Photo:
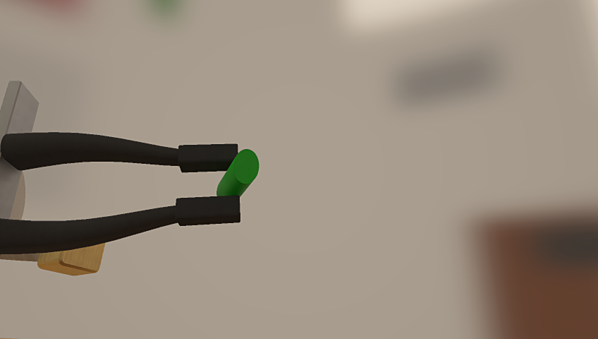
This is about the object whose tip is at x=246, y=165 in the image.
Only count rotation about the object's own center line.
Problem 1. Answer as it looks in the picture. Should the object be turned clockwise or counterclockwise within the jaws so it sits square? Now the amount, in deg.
12° counterclockwise

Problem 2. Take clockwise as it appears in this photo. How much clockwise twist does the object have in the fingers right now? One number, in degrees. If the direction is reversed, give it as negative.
+12
